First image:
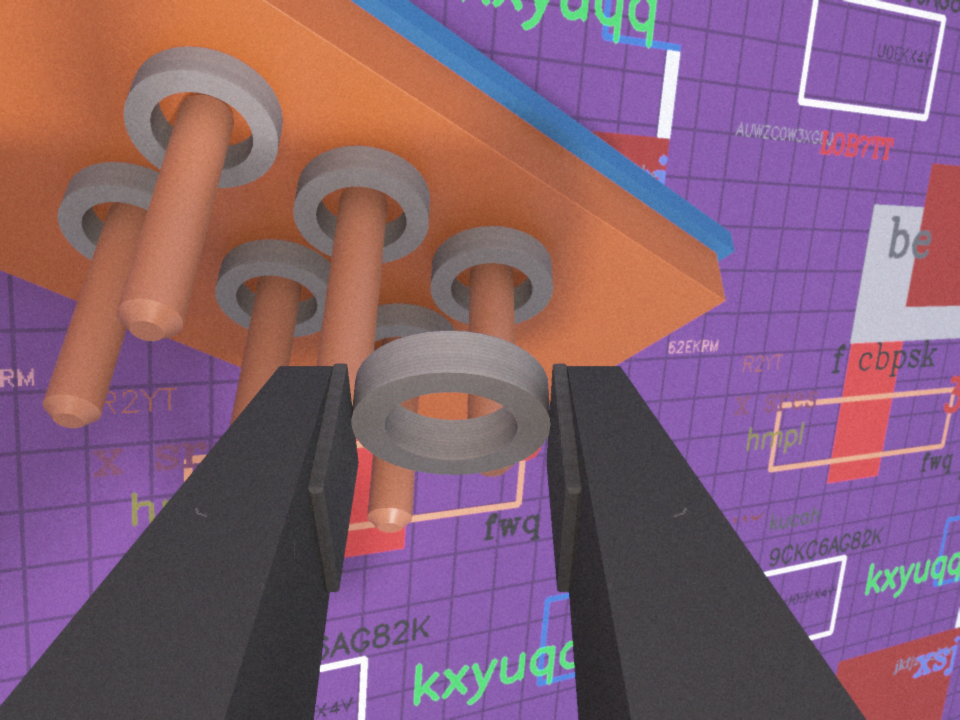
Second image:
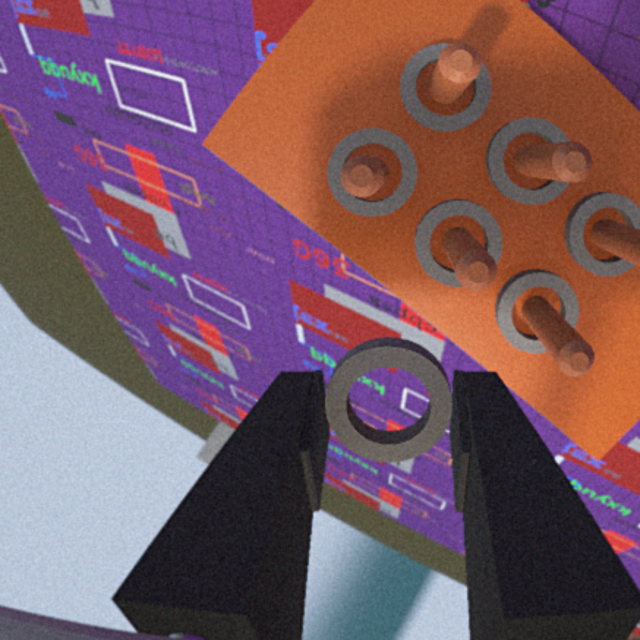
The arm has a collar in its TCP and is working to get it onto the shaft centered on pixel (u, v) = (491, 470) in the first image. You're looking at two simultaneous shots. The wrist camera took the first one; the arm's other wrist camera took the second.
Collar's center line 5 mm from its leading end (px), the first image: [451, 423]
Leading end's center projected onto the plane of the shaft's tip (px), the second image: [390, 374]
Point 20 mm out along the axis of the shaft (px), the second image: [351, 179]

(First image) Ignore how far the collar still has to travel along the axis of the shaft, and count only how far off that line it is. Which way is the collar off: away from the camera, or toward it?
toward
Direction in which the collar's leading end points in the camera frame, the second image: [0.00, -0.35, 0.94]
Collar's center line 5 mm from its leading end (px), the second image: [388, 405]
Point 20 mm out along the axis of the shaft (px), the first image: [492, 591]
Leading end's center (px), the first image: [452, 386]
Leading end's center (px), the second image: [389, 394]
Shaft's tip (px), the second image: [361, 176]
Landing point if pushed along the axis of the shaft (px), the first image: [454, 319]

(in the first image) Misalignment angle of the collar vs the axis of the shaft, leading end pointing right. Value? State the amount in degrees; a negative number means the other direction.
0
